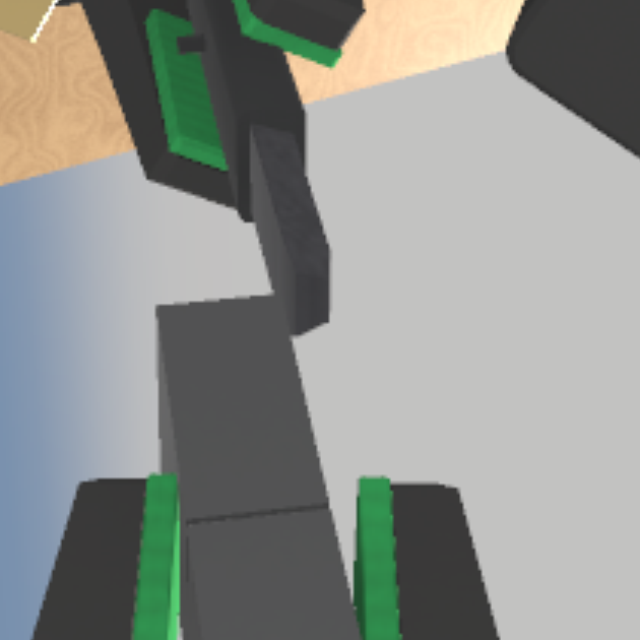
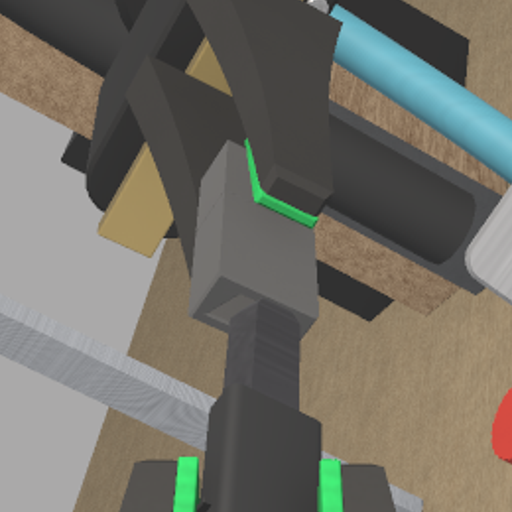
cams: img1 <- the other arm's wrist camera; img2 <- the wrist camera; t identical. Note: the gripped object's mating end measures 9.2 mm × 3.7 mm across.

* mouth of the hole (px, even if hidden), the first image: [218, 377]
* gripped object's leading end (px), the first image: [312, 303]
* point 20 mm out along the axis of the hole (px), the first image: [187, 198]
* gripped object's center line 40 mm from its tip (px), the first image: [232, 30]
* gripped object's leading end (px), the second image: [271, 311]
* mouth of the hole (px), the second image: [253, 317]
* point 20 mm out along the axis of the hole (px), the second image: [251, 430]
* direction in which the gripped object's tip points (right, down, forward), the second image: [0.03, -0.47, 0.88]
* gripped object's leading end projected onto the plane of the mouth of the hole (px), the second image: [271, 267]
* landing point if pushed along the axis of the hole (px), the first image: [333, 386]
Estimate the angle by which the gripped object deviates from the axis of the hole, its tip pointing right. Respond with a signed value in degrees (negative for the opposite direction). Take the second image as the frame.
2
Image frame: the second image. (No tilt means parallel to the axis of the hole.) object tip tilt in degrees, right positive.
2
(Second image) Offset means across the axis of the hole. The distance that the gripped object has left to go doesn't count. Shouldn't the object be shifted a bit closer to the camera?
No
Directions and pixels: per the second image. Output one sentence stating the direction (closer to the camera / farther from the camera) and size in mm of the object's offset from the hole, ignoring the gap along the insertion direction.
The object is 8.3 mm closer to the camera.
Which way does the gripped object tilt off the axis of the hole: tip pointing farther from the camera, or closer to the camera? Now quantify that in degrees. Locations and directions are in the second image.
0°
